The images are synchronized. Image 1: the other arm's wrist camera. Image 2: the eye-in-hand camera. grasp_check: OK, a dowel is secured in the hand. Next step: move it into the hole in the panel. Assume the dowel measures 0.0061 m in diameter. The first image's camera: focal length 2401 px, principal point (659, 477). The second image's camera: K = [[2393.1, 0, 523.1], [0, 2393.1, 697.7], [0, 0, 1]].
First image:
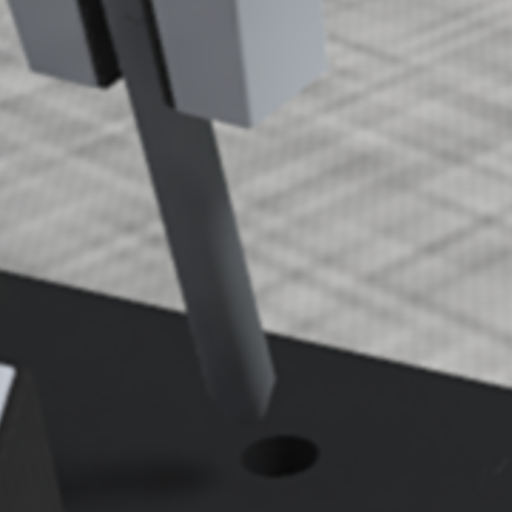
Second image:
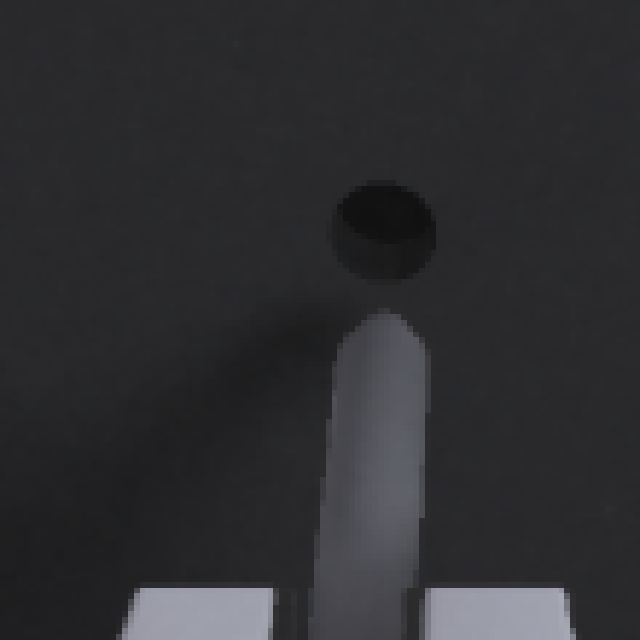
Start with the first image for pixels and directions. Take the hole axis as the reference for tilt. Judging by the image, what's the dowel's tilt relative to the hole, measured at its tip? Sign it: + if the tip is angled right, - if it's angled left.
6.1°
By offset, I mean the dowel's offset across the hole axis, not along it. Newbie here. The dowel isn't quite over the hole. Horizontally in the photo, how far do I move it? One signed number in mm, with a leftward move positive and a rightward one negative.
-2.4 mm
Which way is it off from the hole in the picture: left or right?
Left
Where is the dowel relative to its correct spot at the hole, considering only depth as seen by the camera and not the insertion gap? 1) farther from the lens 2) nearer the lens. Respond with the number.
2
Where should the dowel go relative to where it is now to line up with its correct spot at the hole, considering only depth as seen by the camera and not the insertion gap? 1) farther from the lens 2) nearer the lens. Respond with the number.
1
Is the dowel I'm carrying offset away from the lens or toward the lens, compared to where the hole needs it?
It's offset toward the lens.
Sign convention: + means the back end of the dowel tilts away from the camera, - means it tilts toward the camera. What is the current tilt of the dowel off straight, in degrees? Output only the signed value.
-6.6
